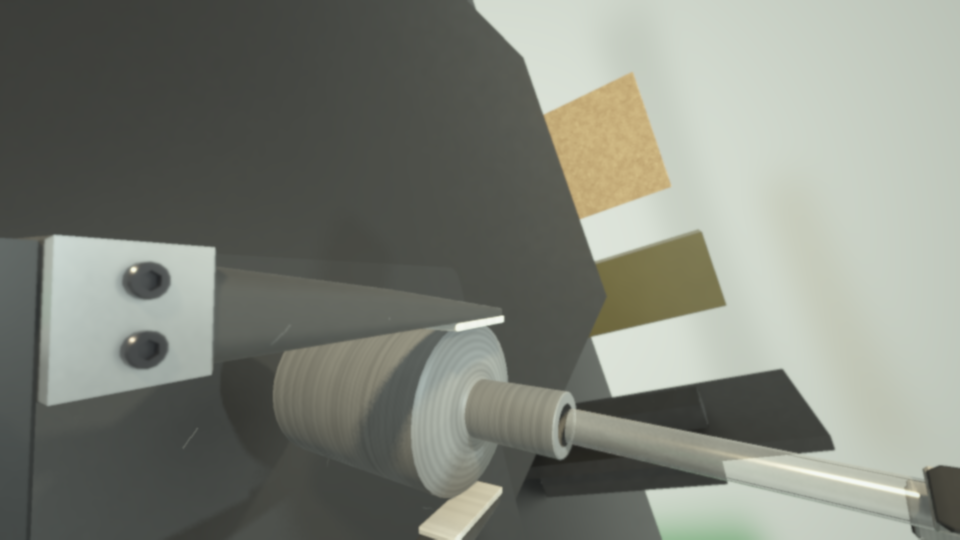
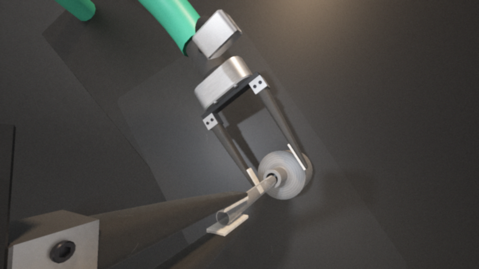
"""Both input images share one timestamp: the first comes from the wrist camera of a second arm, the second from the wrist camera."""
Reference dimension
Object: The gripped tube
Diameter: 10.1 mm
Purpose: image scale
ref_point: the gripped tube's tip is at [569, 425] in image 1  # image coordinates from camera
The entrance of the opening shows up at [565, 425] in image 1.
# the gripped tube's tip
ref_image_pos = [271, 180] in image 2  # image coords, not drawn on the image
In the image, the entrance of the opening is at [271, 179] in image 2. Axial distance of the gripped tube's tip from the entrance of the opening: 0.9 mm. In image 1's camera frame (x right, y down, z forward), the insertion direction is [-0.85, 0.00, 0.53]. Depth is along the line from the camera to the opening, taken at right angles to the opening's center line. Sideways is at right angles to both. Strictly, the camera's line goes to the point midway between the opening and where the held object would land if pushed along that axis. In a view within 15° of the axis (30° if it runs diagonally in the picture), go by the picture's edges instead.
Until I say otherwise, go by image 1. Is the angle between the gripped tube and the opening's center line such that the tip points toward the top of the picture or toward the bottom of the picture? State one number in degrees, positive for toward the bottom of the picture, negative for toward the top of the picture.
-1

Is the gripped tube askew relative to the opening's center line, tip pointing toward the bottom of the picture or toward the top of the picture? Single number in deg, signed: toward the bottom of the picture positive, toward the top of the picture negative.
-1

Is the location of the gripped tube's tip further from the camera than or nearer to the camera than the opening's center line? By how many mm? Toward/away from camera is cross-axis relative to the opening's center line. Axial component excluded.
1 mm further

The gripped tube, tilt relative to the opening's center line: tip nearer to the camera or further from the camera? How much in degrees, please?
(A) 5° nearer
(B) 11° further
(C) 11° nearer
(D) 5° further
A

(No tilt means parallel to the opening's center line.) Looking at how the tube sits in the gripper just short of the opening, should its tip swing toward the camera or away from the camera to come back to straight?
Its tip should swing 5° away from the camera.
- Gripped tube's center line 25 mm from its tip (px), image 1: [656, 444]
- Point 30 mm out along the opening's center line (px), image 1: [671, 446]
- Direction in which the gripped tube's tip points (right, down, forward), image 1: [-0.88, -0.04, 0.47]
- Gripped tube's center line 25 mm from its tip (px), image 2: [264, 186]
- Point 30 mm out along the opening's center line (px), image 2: [262, 183]
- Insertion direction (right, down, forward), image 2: [0.43, 0.05, 0.90]
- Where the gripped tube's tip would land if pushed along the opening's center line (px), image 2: [272, 180]
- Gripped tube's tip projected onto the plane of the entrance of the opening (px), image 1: [567, 425]

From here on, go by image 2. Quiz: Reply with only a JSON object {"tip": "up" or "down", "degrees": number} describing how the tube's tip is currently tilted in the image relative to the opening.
{"tip": "up", "degrees": 4}

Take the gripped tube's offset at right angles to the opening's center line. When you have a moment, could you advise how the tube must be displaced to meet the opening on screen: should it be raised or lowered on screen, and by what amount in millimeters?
Raised, 1 mm

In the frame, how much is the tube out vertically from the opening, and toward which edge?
1 mm, toward the bottom edge
